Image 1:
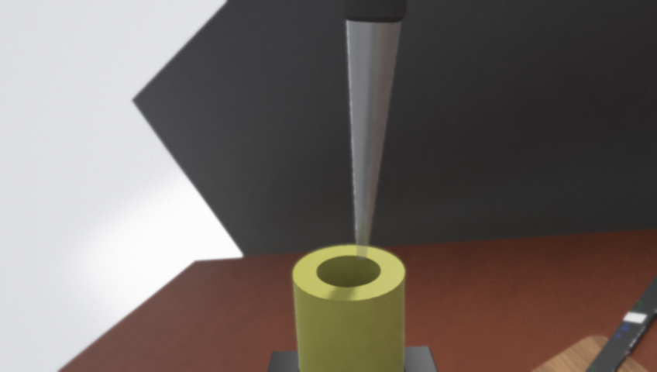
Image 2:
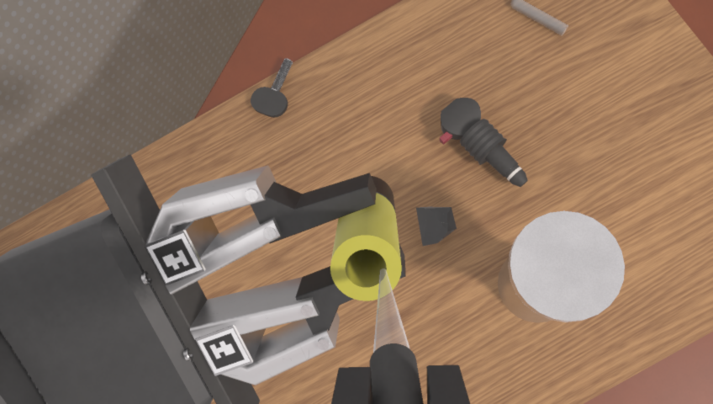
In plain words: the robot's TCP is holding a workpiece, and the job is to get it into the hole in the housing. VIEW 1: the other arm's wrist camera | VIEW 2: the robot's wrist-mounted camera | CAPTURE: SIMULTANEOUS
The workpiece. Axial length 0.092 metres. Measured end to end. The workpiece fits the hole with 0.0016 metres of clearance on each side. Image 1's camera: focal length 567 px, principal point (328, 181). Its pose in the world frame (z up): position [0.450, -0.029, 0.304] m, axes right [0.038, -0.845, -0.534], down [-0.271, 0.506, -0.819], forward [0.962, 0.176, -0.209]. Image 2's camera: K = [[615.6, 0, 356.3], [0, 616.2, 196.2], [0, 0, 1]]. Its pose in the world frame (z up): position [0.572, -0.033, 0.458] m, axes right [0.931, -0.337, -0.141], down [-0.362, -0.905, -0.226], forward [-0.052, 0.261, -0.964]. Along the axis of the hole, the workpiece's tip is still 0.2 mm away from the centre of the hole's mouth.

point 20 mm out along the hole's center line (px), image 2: (365, 296)
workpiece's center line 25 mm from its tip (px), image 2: (387, 312)
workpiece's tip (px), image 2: (383, 271)
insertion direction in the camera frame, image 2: [0.03, -0.29, 0.96]
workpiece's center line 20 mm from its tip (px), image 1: (366, 167)
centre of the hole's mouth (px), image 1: (348, 270)
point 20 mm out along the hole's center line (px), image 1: (345, 177)
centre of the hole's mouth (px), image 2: (365, 268)

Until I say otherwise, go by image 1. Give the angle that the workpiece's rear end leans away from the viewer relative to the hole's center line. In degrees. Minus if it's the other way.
1
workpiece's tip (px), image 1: (361, 258)

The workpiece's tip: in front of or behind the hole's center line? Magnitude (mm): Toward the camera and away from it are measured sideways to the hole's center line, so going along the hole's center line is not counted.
4.8 mm behind

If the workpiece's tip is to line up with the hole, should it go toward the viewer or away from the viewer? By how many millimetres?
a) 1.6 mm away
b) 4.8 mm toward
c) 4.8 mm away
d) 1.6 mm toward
b

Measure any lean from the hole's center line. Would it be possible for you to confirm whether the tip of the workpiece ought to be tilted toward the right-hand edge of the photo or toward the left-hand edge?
It ought to be tilted toward the right-hand edge.

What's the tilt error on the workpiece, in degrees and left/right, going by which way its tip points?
4° left
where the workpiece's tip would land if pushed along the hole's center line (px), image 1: (361, 258)
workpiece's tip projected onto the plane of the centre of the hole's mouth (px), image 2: (383, 271)
